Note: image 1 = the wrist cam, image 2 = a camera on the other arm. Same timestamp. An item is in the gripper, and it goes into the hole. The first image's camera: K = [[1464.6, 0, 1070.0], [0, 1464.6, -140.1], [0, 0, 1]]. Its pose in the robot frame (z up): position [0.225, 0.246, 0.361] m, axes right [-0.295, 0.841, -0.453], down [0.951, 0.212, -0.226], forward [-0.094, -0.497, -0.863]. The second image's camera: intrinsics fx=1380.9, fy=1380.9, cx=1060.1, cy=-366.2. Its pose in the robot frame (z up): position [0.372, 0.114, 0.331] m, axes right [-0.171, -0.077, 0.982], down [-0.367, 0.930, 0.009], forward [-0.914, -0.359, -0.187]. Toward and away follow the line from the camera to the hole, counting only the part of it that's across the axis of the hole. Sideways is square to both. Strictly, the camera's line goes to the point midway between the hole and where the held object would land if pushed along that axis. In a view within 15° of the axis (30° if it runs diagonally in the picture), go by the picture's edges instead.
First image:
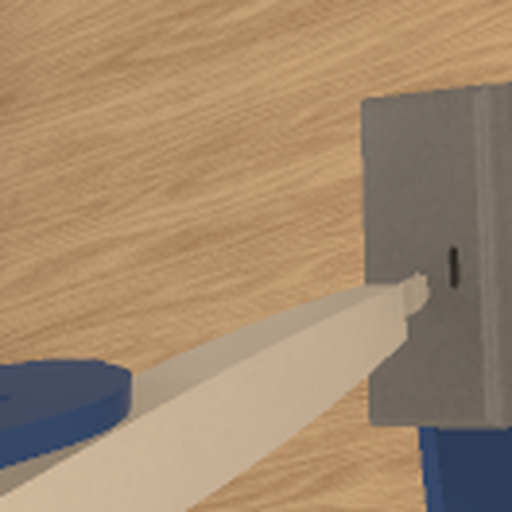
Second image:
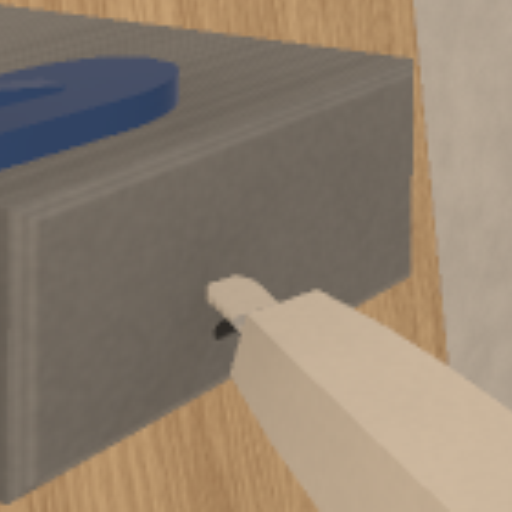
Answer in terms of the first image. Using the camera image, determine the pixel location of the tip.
(425, 287)
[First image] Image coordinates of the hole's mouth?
(453, 267)
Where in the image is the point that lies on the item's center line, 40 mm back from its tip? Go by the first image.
(109, 470)
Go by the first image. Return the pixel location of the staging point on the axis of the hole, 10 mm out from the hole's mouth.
(367, 284)
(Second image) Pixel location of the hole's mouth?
(239, 320)
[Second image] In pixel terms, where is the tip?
(222, 281)
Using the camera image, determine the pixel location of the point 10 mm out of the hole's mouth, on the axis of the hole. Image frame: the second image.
(343, 342)
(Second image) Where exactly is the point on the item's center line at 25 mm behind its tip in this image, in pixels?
(429, 475)
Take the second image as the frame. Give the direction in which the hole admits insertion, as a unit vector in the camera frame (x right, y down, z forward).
[-0.95, 0.00, 0.32]
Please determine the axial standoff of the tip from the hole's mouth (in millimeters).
0 mm
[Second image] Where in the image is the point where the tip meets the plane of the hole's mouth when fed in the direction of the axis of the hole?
(218, 281)
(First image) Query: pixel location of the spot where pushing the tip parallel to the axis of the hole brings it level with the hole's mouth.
(428, 286)
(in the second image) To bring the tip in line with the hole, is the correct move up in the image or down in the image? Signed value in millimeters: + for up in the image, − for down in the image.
-2
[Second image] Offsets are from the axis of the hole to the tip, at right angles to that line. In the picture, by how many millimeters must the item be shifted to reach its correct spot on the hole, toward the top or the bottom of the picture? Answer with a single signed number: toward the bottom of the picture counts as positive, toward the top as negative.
+2 mm
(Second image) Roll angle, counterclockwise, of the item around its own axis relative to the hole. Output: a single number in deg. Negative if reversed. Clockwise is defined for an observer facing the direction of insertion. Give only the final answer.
-4
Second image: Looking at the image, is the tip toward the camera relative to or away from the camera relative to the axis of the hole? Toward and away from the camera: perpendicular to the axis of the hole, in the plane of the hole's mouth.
toward
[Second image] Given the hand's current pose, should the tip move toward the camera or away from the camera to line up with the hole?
away
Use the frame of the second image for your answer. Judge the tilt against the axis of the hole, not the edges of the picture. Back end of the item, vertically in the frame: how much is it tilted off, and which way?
19°, down
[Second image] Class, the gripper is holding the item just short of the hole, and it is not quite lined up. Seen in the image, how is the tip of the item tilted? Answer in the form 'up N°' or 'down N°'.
up 19°
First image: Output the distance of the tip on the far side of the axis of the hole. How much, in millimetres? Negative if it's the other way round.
4
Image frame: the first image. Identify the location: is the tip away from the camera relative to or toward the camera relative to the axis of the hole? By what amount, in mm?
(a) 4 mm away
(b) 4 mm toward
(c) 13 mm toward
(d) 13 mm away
a
